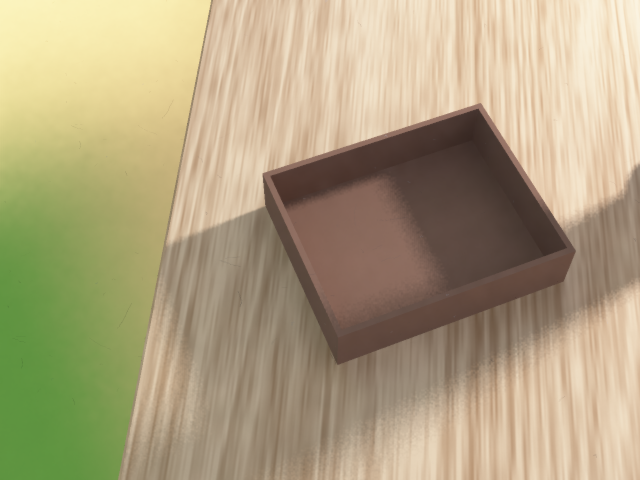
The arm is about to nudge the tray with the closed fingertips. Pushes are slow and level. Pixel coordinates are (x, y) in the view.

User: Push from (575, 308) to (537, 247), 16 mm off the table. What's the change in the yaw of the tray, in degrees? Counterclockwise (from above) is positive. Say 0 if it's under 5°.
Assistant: 13
